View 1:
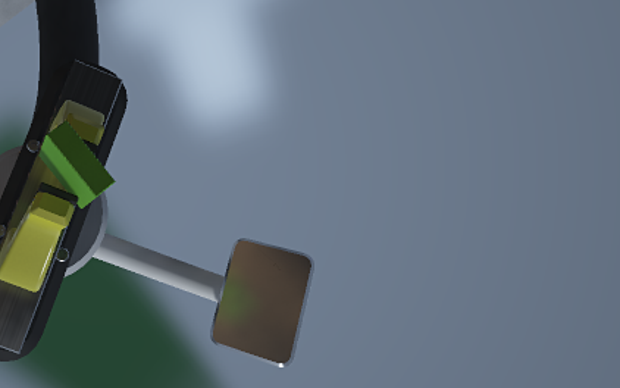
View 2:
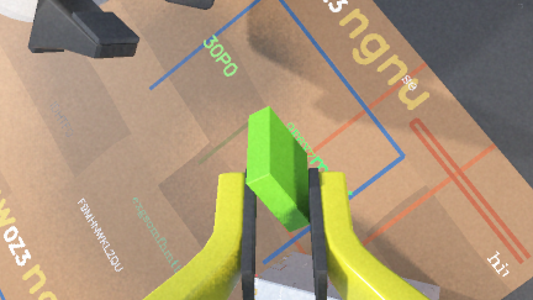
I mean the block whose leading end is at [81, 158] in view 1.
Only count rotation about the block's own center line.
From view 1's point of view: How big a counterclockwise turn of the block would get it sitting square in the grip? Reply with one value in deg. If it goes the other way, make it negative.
30
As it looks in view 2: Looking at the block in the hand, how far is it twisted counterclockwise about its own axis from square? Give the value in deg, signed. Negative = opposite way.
30
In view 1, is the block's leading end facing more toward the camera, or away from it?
toward
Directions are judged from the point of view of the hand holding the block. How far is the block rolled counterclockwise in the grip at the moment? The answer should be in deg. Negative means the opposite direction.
30
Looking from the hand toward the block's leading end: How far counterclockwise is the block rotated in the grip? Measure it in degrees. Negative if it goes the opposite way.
30
